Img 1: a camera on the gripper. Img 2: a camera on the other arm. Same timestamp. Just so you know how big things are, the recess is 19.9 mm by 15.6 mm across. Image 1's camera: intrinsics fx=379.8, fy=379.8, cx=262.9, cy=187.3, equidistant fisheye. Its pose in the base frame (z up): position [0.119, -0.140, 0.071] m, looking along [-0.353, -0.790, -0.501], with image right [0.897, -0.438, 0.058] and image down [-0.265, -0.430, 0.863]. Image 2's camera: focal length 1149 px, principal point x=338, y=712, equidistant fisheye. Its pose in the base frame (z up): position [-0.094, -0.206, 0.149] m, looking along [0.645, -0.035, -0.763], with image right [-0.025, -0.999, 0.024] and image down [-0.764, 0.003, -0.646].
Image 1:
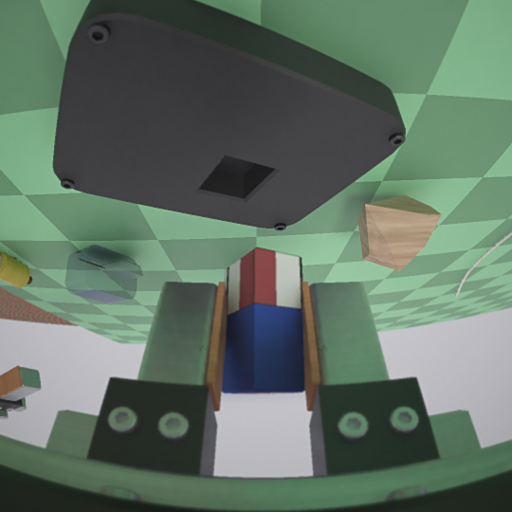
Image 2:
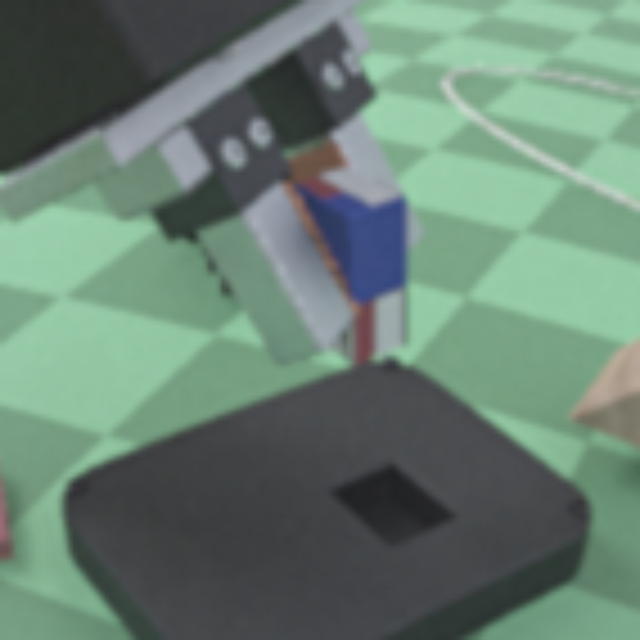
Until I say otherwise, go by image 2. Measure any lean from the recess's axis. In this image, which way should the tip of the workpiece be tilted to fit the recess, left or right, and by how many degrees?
Left, 3 degrees
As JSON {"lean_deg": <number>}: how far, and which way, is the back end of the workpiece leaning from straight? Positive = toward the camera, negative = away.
{"lean_deg": 2}
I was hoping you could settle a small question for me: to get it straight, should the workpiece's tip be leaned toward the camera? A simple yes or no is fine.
Yes
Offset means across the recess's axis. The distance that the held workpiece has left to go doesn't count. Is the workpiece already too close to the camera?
No
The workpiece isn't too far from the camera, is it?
Yes, it is.
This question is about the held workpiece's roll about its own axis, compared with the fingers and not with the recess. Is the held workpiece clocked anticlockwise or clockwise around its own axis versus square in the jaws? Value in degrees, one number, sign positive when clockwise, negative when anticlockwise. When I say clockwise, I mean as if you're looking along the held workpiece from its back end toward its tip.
29
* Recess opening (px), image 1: x=236, y=181
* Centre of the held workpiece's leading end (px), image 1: x=261, y=262
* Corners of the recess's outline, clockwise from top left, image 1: x=226, y=157, x=276, y=170, x=244, y=201, x=198, y=191
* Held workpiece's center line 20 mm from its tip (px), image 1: x=261, y=347
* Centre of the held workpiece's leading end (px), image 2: x=353, y=338
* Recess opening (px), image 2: x=392, y=500
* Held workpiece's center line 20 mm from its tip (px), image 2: x=350, y=241
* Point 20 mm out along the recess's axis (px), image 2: x=399, y=413
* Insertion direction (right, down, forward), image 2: [-0.02, 0.65, 0.76]
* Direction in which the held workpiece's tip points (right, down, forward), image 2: [0.03, 0.62, 0.79]
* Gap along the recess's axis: 29.2 mm
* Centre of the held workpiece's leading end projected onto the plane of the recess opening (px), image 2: x=348, y=466
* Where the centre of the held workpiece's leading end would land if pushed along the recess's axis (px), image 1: x=255, y=157
